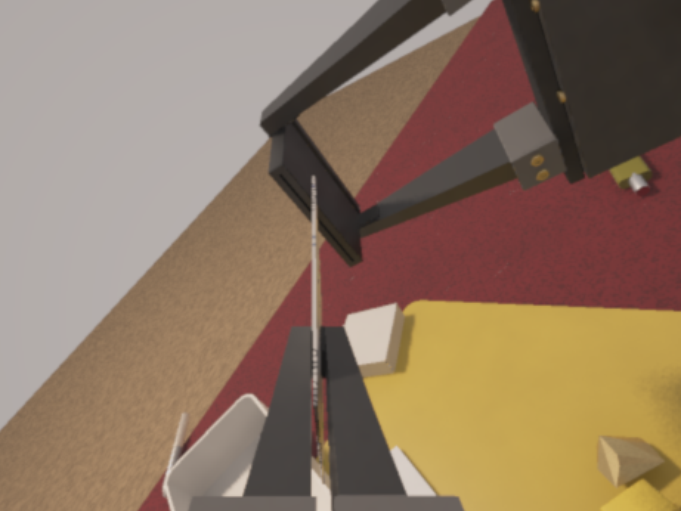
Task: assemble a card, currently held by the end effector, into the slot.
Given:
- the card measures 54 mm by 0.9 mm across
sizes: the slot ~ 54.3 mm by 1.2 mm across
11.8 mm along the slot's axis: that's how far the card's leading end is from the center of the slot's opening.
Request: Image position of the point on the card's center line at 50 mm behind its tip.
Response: (318, 340)

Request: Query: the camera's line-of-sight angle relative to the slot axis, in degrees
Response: 39°

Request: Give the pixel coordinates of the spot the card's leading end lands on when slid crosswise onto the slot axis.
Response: (320, 241)

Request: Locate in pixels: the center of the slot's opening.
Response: (320, 222)

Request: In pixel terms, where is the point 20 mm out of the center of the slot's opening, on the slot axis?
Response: (321, 255)

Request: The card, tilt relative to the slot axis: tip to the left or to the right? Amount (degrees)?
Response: 0°

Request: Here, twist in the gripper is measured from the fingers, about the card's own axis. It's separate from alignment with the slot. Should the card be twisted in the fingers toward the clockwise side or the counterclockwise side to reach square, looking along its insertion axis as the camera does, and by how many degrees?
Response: the clockwise side, 3 degrees

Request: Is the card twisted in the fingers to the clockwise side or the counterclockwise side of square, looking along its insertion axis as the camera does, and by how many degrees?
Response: the counterclockwise side, 3 degrees

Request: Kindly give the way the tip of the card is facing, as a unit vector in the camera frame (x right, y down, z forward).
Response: [0.00, -0.78, 0.63]

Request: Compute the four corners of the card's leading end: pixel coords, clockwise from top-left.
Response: (312, 178), (315, 178), (320, 281), (318, 281)

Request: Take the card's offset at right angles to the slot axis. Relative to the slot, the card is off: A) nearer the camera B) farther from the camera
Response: A

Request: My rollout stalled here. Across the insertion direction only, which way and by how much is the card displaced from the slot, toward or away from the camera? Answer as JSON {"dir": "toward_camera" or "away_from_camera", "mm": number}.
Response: {"dir": "toward_camera", "mm": 2.5}

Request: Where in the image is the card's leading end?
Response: (317, 236)

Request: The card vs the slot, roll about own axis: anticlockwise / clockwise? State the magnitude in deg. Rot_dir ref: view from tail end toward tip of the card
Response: clockwise, 32°

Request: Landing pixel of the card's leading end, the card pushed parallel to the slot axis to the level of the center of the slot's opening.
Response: (316, 217)
